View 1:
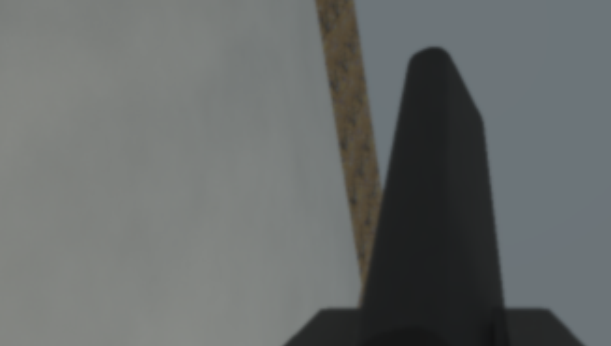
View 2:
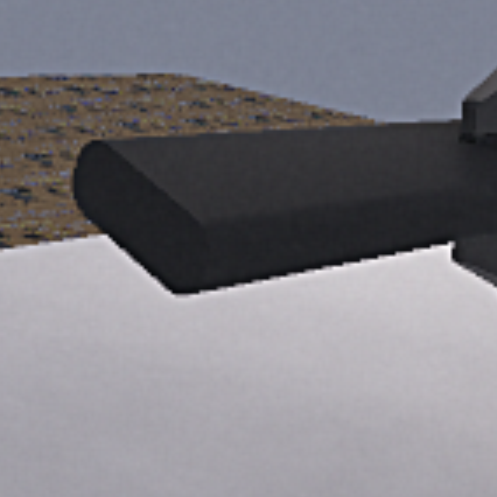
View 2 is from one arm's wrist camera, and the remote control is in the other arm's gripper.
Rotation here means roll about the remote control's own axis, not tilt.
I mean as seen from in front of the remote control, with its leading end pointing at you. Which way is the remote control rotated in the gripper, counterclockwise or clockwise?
clockwise

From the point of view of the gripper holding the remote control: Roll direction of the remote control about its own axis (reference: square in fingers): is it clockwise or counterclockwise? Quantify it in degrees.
26° counterclockwise

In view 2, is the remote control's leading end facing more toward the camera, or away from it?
toward

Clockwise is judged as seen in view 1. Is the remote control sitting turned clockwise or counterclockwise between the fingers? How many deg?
26° counterclockwise
